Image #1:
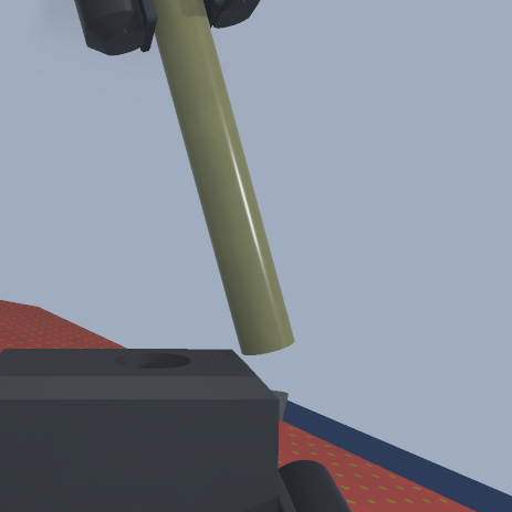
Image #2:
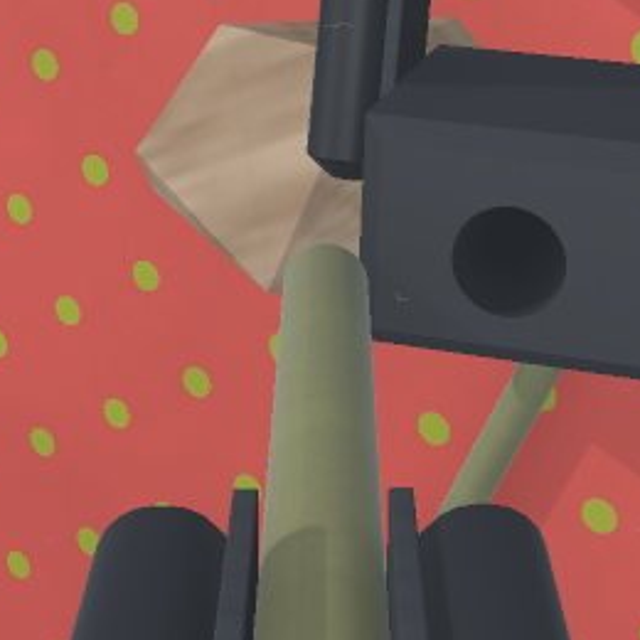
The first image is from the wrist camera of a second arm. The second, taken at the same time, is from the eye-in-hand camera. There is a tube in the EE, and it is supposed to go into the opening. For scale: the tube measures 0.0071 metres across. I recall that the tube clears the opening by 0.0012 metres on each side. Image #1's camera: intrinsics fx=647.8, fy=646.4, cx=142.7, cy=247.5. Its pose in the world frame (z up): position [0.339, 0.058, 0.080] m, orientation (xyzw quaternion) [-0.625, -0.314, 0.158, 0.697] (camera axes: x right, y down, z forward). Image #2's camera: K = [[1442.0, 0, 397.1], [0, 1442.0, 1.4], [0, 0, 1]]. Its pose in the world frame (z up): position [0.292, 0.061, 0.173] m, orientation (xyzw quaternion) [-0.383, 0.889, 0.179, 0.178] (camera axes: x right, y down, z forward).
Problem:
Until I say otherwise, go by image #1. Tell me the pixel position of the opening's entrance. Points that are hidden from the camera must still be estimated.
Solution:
(152, 360)
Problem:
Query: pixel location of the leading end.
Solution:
(267, 346)
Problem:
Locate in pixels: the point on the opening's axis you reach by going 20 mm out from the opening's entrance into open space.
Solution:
(154, 198)
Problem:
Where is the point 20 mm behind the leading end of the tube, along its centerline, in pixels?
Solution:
(227, 198)
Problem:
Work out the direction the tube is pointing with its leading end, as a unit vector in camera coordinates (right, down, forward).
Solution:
[0.27, 0.96, 0.03]
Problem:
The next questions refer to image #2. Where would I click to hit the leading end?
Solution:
(325, 283)
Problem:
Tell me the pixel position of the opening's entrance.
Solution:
(508, 262)
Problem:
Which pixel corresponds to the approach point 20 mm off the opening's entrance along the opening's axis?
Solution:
(462, 360)
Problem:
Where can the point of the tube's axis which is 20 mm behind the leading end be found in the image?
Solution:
(324, 392)
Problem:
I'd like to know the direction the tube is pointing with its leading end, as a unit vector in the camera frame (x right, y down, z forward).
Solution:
[-0.04, -0.19, 0.98]
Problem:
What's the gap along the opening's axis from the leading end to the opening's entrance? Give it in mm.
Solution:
1.1 mm
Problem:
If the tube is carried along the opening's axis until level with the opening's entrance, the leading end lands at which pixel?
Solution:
(329, 279)
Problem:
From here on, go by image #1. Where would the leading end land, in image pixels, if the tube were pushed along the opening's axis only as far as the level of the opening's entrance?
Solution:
(267, 354)
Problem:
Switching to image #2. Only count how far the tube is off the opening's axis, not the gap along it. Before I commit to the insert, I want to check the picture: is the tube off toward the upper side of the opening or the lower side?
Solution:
It's off toward the lower side in the picture.
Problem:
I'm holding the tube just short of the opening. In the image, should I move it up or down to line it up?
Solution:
up
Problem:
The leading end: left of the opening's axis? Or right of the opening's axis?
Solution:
left
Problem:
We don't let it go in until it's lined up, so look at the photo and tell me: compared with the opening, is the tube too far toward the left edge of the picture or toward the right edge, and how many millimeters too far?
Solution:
Toward the left edge, 15.3 mm
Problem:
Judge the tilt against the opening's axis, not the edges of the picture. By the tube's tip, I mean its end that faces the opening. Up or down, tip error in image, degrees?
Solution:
Up 2°
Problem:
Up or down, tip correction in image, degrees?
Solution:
Down 2°
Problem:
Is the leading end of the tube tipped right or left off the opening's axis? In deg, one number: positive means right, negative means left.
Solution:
-16
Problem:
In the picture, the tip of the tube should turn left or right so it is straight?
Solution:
right
